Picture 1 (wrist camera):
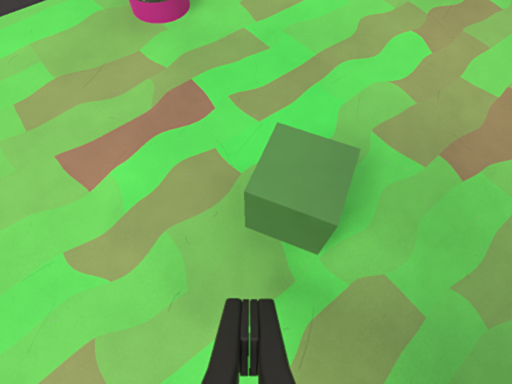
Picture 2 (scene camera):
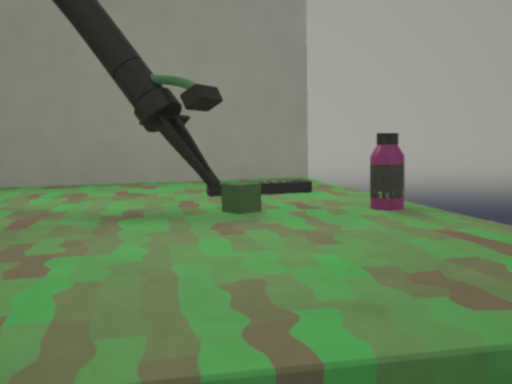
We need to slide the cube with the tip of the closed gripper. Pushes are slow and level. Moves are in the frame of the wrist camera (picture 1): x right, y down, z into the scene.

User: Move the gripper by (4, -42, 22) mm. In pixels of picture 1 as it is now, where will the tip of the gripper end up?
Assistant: (261, 189)

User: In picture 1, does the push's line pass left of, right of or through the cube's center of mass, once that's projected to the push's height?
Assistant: Left of it

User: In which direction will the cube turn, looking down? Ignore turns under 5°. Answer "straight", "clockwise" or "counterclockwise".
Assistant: clockwise

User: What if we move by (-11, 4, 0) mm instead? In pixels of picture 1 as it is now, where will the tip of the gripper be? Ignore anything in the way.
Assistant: (216, 328)

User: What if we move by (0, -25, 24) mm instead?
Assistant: (250, 230)

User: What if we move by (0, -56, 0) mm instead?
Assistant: (249, 147)

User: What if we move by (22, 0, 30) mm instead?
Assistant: (301, 287)
